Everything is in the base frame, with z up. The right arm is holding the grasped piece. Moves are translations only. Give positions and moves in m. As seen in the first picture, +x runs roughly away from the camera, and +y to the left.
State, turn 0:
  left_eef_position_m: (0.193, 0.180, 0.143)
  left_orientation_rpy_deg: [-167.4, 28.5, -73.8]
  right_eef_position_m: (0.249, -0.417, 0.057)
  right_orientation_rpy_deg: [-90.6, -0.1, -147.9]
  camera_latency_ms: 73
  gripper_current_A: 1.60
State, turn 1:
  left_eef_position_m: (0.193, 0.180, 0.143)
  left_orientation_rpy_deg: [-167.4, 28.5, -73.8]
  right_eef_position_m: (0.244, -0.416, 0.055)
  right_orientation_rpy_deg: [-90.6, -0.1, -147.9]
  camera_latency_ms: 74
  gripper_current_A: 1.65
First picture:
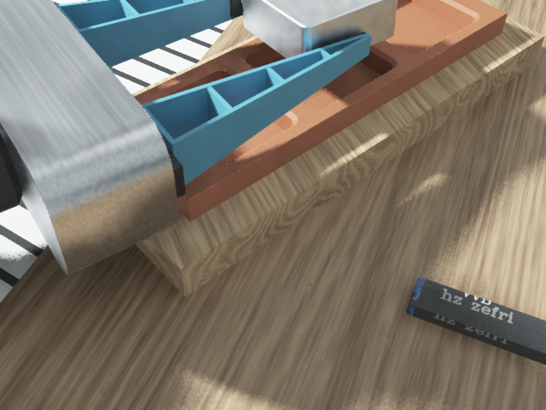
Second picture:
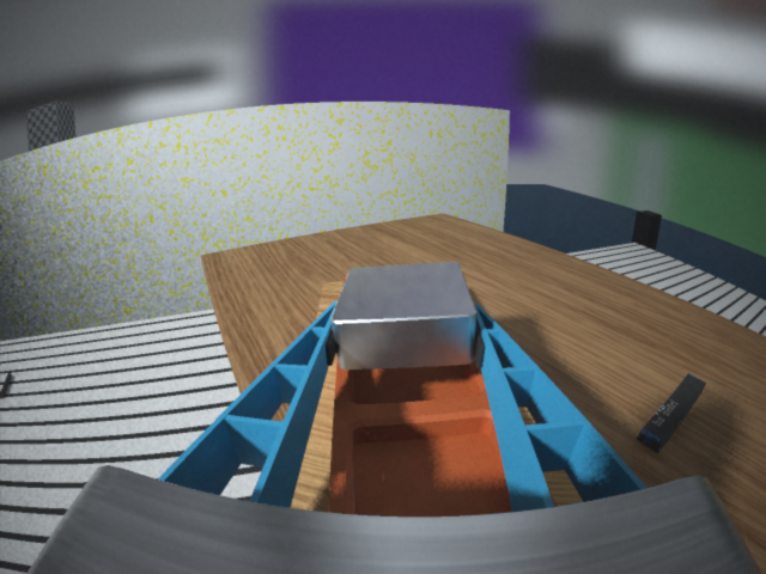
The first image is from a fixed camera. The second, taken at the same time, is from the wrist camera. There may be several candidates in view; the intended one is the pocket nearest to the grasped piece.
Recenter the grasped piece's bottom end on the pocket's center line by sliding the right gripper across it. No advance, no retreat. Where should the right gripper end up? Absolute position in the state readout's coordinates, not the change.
(0.242, -0.417, 0.055)

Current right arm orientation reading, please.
[-90.6, -0.1, -147.9]

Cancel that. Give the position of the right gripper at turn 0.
(0.249, -0.417, 0.057)
